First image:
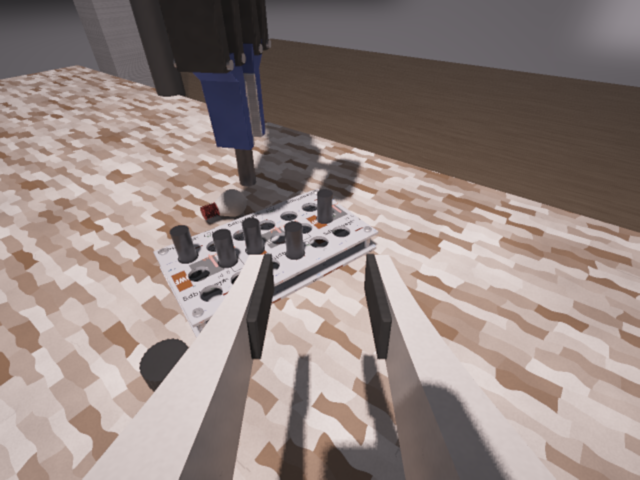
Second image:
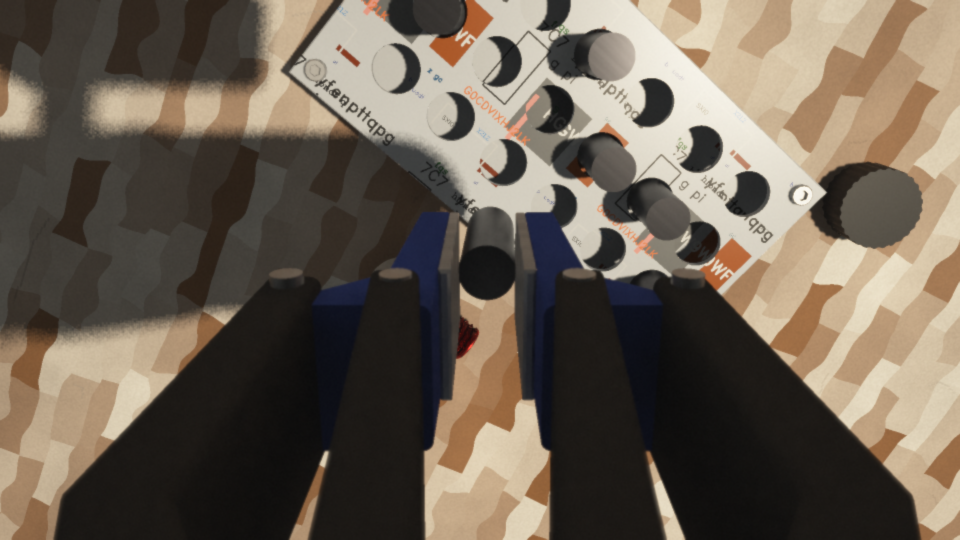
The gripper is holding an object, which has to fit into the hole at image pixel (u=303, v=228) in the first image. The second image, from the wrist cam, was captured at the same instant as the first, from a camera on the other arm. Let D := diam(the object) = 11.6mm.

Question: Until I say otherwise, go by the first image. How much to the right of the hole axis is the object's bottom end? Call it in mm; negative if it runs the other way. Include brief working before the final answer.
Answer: Leading end at (248, 182), hole at (303, 228)
Gap along the axis ≈ 32.5 mm
Pushed straight in, it lands at (254, 220)
Its miss has a component of 47.9 px left
Scale that way ≈ 1.35 px/mm
Offset = 47.9 / 1.35 = 35.5 mm
=> -35.5
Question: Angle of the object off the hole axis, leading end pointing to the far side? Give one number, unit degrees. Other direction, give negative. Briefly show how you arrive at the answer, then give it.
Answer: Leading end at (248, 182)
20 mm back along its center line: (244, 155)
If it were straight, that would be at (243, 155)
The difference has a component of 0.2 px to the far side
At about 0.66 px/mm, that's 0.2 / 0.66 = 0.3 mm
Its back end leans asin(0.3 / 20) = 1° that way, so its leading end points to the near side
=> -1
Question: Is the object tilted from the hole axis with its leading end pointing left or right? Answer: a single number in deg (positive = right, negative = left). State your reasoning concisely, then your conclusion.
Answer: Leading end at (248, 182)
20 mm back along its center line: (244, 155)
If it were straight, that would be at (243, 155)
The difference has a component of 0.7 px right
At about 1.54 px/mm, that's 0.7 / 1.54 = 0.5 mm
Its back end leans asin(0.5 / 20) = 1° that way, so its leading end points left
=> -1
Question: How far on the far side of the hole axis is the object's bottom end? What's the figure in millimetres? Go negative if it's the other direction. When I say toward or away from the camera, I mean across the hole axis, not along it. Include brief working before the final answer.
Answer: Leading end at (248, 182), hole at (303, 228)
Gap along the axis ≈ 32.5 mm
Pushed straight in, it lands at (254, 220)
Its miss has a component of 13.0 px to the far side
Scale that way ≈ 0.8 px/mm
Offset = 13.0 / 0.8 = 16.2 mm
=> 16.2
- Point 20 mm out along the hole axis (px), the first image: (302, 205)
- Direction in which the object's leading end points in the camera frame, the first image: [-0.01, 0.79, 0.61]
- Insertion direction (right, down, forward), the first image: [0.01, 0.78, 0.63]
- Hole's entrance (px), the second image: (497, 61)
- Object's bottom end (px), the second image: (490, 229)
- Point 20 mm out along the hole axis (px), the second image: (498, 64)
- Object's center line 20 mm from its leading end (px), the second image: (488, 250)
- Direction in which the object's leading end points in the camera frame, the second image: [0.02, -0.28, 0.96]
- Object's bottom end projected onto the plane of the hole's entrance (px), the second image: (490, 201)
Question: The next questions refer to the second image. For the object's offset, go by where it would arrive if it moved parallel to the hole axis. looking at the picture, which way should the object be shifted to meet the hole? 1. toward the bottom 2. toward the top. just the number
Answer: 2
